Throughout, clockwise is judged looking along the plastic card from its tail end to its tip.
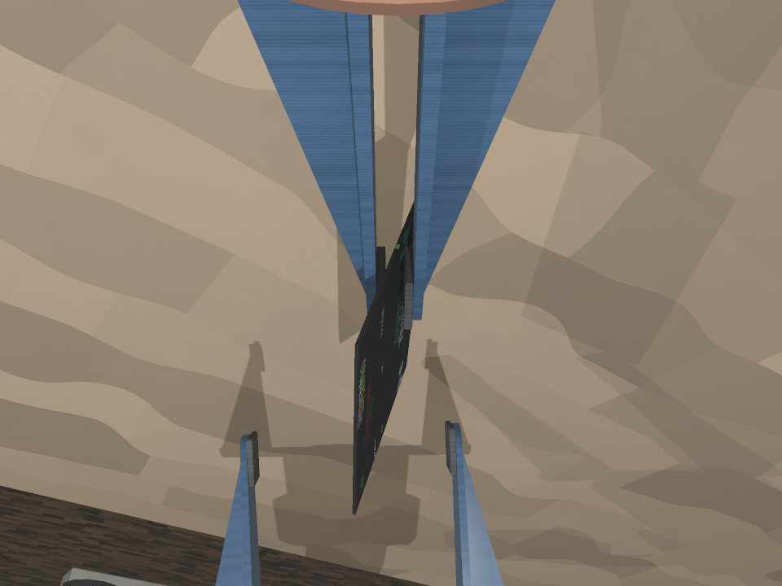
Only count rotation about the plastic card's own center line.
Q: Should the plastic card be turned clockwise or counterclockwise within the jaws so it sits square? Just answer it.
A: counterclockwise
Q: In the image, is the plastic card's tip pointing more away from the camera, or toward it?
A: away
